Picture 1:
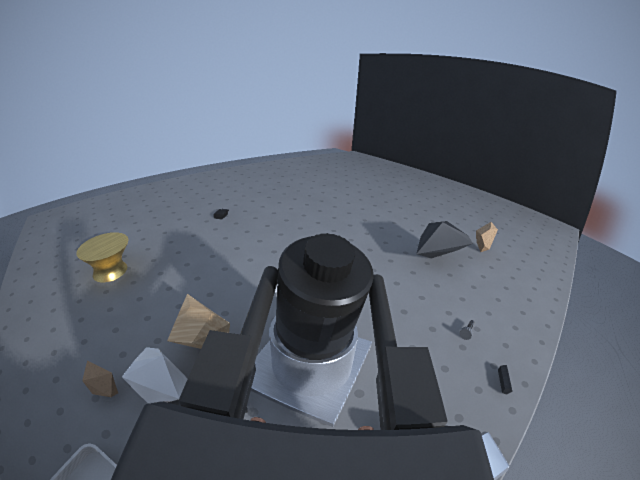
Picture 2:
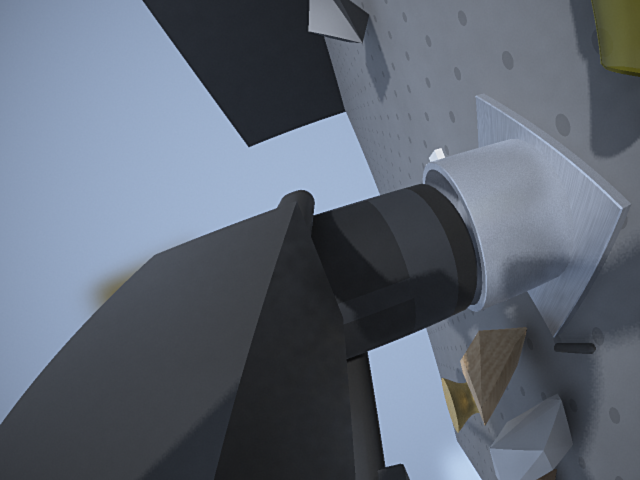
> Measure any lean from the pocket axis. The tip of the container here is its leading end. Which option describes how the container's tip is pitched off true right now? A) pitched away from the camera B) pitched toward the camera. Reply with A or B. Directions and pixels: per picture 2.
A
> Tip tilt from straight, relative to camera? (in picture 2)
13.6° away from the camera.
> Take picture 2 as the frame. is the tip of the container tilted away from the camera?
yes
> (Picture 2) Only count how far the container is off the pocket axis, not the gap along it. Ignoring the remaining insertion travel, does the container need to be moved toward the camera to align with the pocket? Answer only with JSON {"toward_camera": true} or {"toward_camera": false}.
{"toward_camera": false}
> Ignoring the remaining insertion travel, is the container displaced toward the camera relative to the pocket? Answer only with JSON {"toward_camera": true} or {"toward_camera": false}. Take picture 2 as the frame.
{"toward_camera": true}
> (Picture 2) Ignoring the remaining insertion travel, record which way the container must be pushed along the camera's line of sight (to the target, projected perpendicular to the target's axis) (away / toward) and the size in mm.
Away, 4.5 mm
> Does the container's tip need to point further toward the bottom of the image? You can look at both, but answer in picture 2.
Yes
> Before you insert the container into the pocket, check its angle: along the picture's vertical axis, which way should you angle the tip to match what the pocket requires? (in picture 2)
Down
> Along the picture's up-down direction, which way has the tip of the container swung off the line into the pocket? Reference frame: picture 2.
Upward
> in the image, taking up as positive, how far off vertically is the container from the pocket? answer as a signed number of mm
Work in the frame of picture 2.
-2.5 mm
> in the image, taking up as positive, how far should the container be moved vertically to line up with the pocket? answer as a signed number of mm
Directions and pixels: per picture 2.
+2.5 mm
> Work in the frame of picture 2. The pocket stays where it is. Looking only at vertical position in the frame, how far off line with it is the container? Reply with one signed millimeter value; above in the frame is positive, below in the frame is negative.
-2.5 mm
